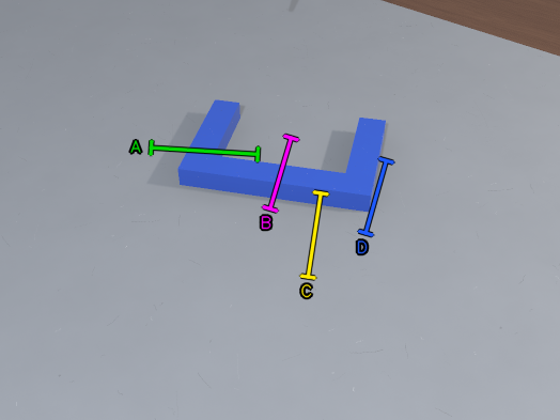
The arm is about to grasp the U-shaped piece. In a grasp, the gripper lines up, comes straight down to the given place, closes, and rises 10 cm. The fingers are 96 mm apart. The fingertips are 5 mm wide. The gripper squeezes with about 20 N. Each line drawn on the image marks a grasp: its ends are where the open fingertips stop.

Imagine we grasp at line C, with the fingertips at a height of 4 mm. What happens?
A finger hits the U-shaped piece on the way in.
